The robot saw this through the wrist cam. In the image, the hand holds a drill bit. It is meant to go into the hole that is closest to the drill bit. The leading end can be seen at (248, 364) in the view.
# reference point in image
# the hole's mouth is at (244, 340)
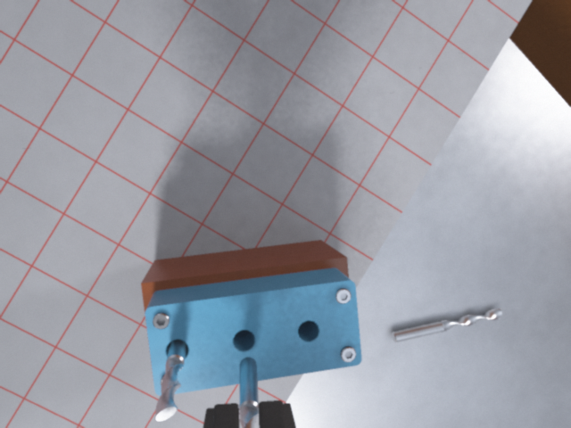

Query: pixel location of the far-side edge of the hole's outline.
(246, 351)
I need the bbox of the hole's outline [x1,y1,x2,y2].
[233, 330, 254, 351]
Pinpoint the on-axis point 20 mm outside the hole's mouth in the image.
(248, 361)
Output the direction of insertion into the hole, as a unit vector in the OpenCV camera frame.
[-0.14, -0.08, 0.99]
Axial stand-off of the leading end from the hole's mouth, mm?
6.8 mm
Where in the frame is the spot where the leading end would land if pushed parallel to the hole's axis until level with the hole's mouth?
(246, 356)
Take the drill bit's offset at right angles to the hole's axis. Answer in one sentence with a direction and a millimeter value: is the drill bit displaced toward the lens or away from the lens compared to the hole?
It is displaced 6.4 mm away from the lens.
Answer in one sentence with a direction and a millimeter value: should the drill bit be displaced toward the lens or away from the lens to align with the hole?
It should be displaced 6.4 mm toward the lens.
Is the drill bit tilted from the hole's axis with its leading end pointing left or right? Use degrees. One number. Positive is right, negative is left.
+5
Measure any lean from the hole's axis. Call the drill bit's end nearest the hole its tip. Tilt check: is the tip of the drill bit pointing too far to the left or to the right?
right
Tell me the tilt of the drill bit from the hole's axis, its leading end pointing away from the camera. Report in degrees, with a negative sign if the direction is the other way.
-6
